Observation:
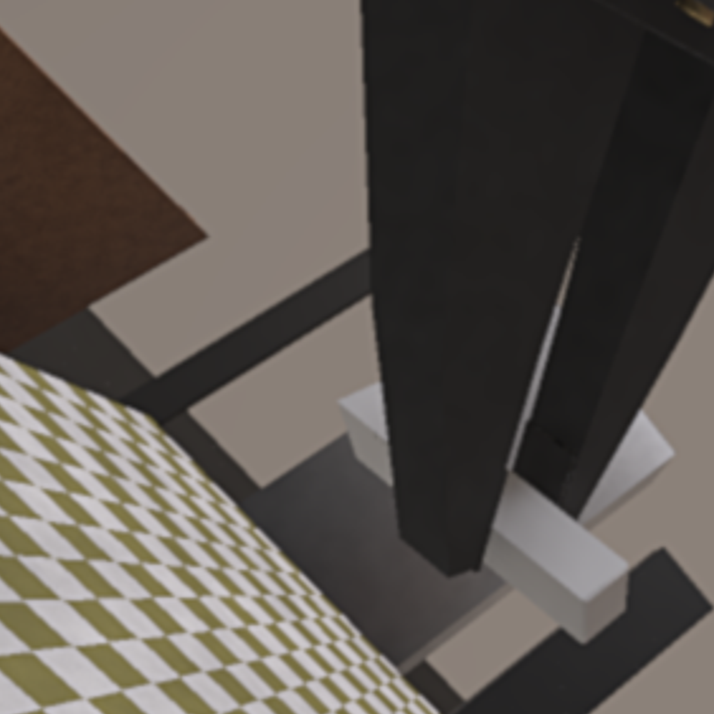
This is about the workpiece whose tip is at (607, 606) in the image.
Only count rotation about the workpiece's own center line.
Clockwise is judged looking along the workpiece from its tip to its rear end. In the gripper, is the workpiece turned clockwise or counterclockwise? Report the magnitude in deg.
counterclockwise, 22.7°
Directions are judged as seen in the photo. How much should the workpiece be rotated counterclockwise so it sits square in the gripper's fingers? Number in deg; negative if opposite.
-22.7
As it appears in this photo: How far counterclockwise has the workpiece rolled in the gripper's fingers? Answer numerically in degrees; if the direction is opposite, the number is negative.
+22.7
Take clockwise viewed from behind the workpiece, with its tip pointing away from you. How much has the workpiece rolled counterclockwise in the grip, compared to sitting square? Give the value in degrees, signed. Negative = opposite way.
-22.7
